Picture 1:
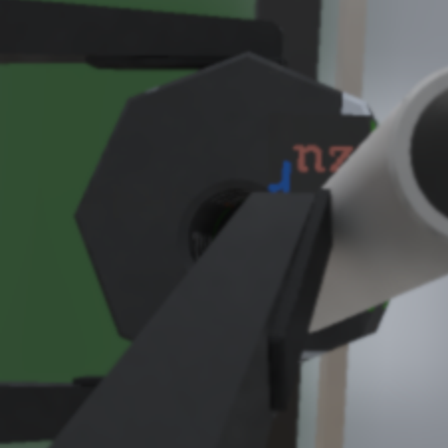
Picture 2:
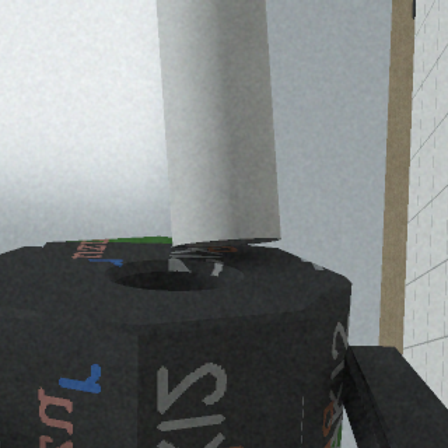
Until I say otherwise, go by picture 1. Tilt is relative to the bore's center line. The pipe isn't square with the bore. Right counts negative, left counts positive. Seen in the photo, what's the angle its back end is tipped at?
-14.6°

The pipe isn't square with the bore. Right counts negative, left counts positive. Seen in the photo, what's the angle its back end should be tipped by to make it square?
14.6°

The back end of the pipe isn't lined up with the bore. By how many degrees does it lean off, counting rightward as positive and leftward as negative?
+14.6°

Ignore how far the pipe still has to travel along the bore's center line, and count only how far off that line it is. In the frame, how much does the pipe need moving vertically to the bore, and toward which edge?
7.6 mm, toward the top edge

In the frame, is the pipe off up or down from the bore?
down

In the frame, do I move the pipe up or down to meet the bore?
up

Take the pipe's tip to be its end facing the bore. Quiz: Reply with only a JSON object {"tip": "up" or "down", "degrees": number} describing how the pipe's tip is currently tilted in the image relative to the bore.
{"tip": "down", "degrees": 5.0}

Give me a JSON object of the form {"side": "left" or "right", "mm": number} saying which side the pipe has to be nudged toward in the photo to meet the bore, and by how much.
{"side": "left", "mm": 11.2}

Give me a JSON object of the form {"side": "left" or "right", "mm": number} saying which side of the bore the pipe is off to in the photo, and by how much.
{"side": "right", "mm": 11.2}
